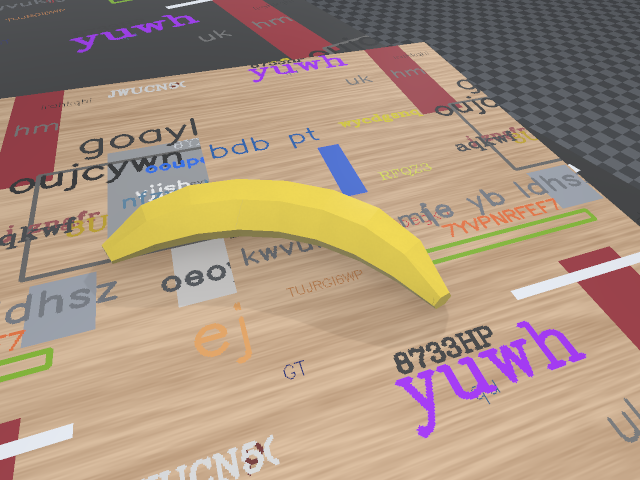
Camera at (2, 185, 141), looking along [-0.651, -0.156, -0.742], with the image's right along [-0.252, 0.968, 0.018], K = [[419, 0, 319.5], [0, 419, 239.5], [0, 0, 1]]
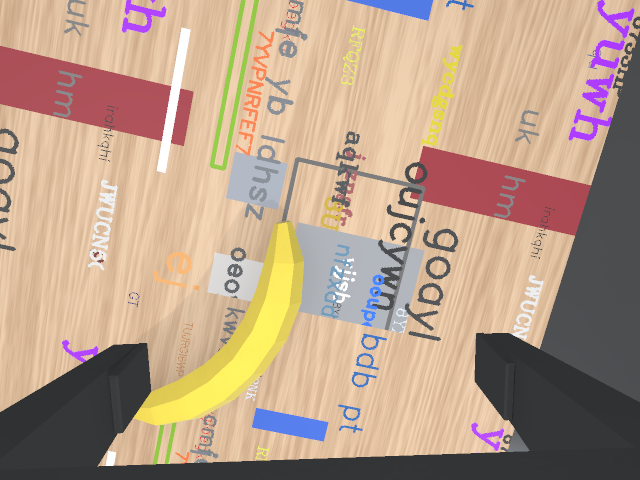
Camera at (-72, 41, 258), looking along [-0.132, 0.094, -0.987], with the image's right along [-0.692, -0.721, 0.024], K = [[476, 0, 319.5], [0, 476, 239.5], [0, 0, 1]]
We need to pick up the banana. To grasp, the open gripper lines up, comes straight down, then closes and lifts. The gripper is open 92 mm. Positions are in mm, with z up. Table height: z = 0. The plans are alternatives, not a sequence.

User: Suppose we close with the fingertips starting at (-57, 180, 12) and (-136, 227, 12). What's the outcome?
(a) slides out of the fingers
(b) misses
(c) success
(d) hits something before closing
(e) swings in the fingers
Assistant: a

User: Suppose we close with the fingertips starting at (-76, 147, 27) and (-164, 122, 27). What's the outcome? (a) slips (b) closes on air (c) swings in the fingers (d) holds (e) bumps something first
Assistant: b

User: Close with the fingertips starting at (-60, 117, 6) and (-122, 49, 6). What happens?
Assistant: It's held firmly, and lifts cleanly.

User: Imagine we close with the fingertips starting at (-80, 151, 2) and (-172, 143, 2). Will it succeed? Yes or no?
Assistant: Yes
